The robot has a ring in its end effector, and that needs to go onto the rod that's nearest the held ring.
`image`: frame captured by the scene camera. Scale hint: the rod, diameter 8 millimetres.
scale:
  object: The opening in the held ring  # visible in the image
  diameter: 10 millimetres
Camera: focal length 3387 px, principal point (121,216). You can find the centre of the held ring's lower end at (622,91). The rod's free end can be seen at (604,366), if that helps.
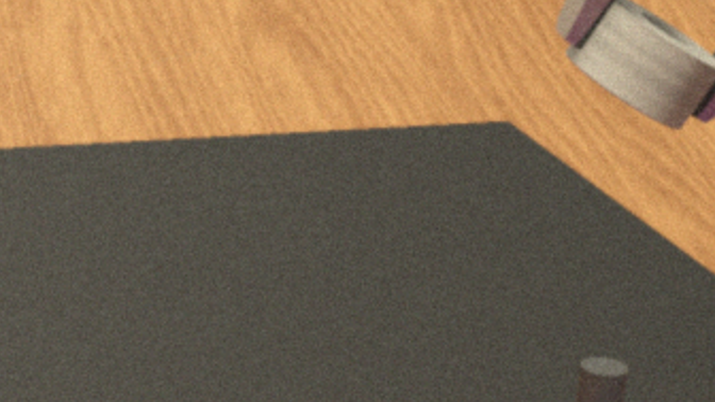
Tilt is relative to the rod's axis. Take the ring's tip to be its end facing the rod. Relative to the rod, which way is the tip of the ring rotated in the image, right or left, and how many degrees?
Left, 27 degrees
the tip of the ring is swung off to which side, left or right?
left
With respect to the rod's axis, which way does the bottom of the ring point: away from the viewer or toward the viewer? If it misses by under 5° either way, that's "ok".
toward
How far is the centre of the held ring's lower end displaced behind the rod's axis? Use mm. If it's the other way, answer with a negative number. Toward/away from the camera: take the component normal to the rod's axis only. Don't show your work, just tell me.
4.0
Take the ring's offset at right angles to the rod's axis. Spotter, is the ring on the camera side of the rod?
No
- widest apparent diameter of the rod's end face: 47 px
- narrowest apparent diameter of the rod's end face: 17 px
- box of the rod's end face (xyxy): [581, 357, 627, 375]
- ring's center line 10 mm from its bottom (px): (656,42)
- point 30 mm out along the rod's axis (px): (624,203)
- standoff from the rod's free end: 48.4 mm
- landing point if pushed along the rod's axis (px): (589,355)
